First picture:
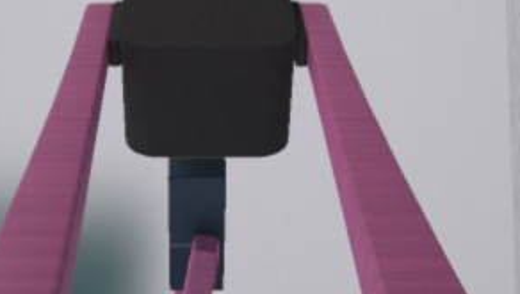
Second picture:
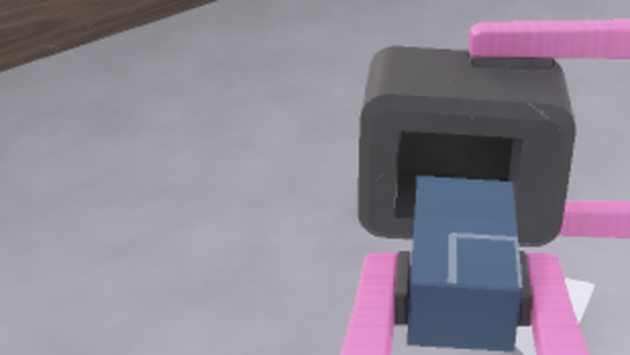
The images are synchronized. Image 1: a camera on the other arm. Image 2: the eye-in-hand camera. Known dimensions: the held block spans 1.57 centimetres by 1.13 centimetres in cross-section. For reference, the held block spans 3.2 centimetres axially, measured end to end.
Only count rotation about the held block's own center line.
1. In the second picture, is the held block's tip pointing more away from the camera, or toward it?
away
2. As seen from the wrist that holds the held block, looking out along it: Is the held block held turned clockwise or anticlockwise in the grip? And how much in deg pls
clockwise, 4 degrees
